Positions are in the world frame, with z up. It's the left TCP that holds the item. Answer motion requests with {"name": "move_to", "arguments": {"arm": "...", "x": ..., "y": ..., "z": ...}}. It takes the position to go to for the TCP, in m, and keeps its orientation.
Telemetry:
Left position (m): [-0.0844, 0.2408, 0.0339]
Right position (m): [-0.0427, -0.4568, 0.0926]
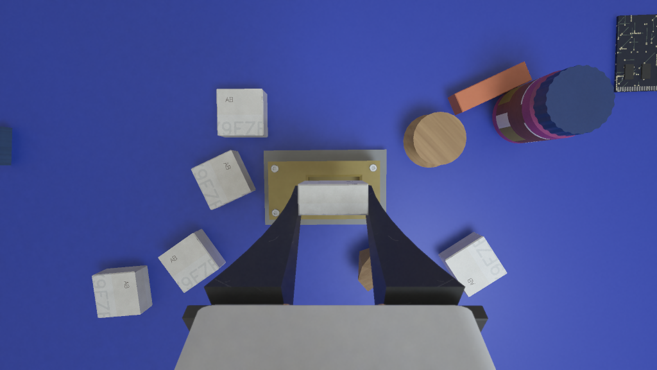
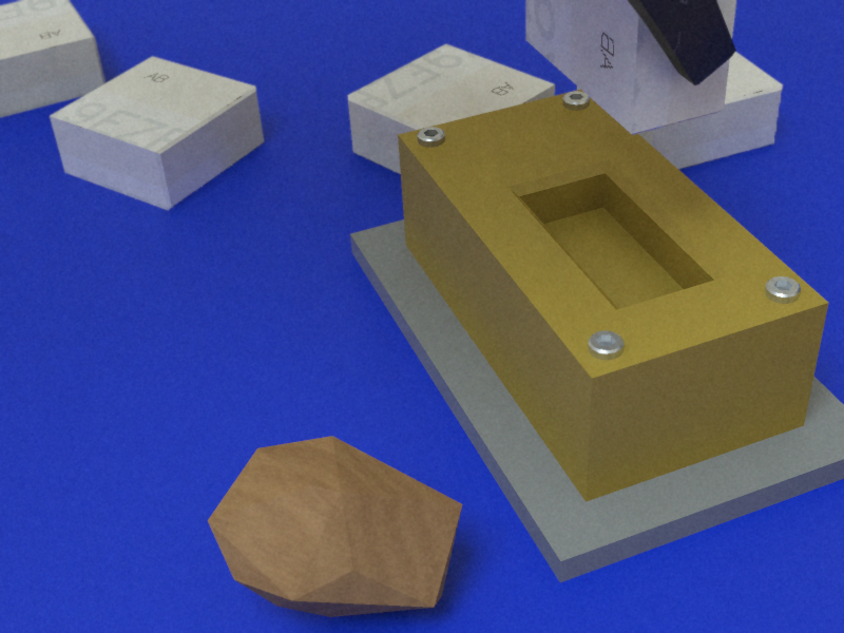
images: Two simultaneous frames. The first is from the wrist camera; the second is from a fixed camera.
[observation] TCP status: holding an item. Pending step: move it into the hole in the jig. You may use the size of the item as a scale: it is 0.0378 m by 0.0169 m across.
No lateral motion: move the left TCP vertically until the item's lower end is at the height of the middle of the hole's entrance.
{"name": "move_to", "arguments": {"arm": "left", "x": -0.0844, "y": 0.2408, "z": 0.0029}}

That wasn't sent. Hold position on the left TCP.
{"name": "move_to", "arguments": {"arm": "left", "x": -0.0844, "y": 0.2408, "z": 0.0339}}
